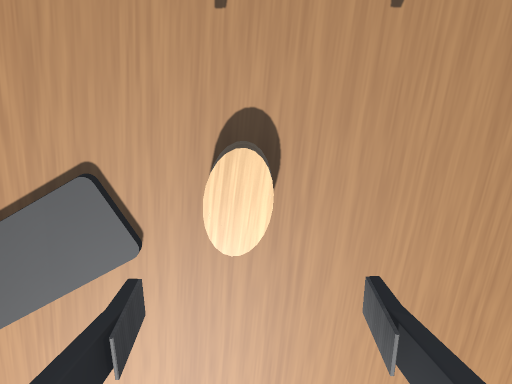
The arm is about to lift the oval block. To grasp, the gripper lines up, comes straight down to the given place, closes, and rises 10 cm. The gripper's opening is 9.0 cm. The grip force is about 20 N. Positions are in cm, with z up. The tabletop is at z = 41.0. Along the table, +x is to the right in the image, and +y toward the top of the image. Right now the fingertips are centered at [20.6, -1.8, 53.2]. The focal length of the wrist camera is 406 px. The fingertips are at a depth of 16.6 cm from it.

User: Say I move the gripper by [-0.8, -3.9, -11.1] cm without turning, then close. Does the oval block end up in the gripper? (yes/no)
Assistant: no
